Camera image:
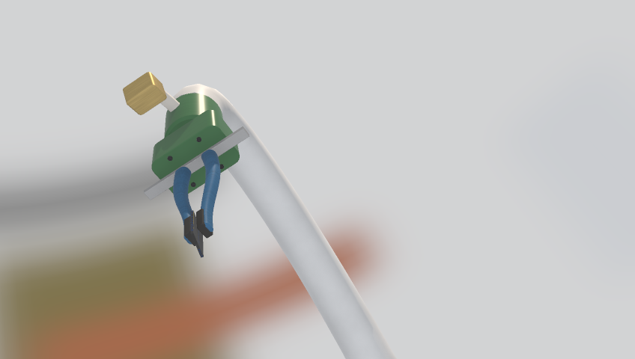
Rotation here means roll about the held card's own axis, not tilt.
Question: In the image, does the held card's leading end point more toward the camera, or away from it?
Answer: Toward

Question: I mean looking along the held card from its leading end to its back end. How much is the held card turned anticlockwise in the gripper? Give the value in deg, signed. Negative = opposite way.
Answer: -18

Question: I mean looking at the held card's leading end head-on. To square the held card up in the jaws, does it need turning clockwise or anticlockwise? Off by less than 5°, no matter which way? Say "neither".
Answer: Anticlockwise

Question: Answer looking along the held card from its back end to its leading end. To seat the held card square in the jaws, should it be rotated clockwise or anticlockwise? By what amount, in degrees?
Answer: 18° clockwise

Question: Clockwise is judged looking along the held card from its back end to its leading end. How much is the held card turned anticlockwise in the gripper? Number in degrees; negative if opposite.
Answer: 18
